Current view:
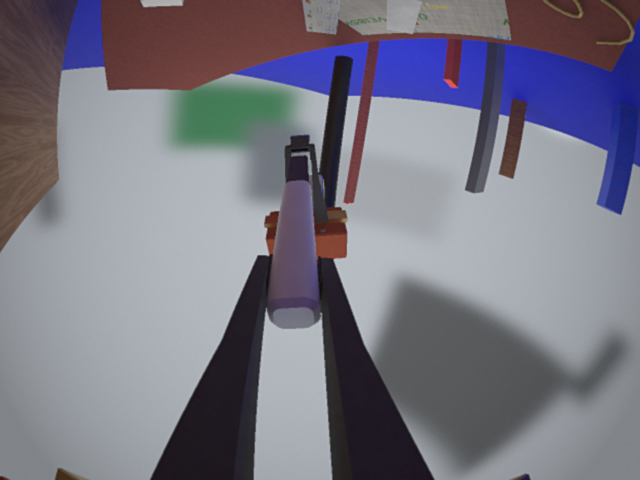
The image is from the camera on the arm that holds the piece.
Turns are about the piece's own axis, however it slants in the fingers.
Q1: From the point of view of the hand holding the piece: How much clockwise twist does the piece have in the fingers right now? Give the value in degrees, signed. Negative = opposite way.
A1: -7
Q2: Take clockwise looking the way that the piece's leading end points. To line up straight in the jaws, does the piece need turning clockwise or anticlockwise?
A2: clockwise
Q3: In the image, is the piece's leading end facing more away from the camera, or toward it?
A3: away
